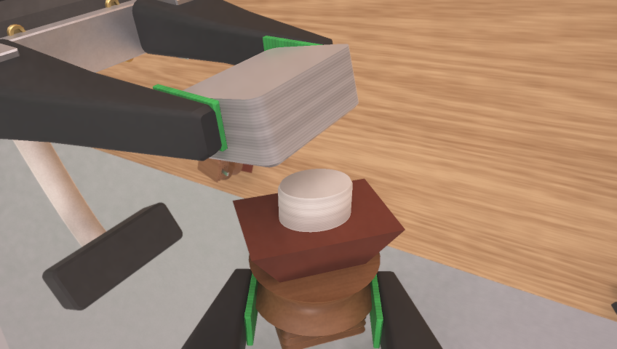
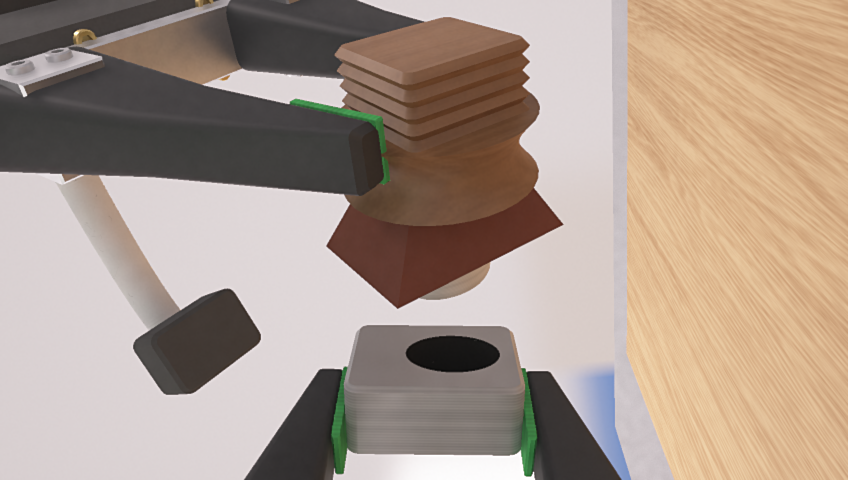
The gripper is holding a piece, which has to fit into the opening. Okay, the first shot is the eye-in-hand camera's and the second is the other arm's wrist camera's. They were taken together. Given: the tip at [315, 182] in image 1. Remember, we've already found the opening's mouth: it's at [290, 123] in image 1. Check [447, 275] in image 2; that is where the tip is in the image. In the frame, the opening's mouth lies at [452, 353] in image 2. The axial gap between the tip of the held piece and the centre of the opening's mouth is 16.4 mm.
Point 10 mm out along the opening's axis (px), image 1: [299, 157]
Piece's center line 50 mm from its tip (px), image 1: [313, 314]
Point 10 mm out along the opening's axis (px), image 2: [453, 312]
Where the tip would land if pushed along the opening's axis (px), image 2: [446, 342]
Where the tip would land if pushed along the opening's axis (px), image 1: [302, 126]

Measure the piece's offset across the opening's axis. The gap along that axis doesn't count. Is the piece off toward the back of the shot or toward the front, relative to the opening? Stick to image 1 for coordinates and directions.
Toward the front

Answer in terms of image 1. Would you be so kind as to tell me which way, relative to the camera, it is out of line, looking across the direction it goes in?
Toward the camera

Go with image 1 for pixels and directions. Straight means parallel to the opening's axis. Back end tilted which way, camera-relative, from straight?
Away from the camera.

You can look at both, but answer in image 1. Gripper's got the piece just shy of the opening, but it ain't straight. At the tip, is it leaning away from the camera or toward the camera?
Toward

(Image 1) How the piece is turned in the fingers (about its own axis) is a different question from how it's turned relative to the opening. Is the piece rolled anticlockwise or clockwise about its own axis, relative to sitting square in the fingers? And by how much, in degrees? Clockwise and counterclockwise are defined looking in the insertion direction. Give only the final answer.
Clockwise, 19 degrees

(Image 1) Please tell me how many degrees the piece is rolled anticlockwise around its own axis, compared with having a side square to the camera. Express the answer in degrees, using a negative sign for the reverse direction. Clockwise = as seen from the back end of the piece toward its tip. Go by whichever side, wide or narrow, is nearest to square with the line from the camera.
-19

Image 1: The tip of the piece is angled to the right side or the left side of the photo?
It is angled to the right side.

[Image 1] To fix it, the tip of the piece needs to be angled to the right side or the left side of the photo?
It needs to be angled to the left side.

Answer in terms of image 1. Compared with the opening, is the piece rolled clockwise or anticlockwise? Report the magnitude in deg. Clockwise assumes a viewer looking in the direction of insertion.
Anticlockwise, 36 degrees

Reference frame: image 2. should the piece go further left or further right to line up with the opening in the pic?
further right

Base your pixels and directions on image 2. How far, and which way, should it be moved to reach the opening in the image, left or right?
1 mm right
